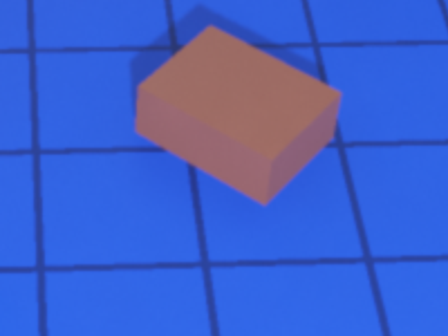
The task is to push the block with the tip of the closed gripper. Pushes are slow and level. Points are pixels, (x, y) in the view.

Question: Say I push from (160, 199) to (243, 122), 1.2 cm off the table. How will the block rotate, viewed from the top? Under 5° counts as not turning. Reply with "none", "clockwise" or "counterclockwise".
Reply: counterclockwise
